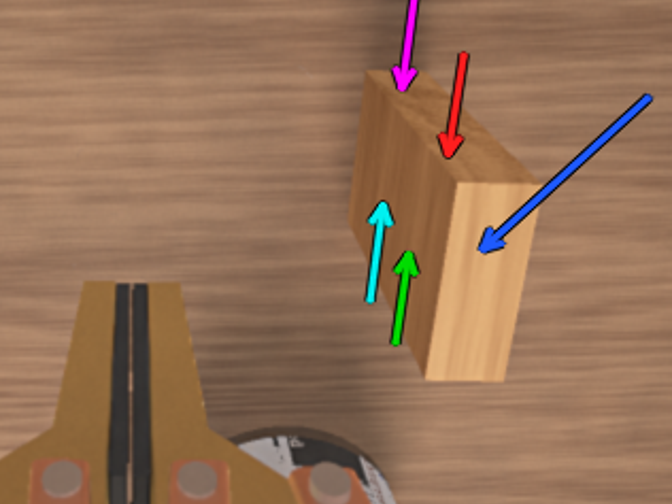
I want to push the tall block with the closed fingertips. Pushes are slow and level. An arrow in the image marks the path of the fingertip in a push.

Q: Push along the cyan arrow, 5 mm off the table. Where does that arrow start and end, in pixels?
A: From [370, 300] to [383, 205]

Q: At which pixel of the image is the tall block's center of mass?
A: [425, 206]

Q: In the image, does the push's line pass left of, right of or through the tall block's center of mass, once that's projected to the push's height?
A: Through it

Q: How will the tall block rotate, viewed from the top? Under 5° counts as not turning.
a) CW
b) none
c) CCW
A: b
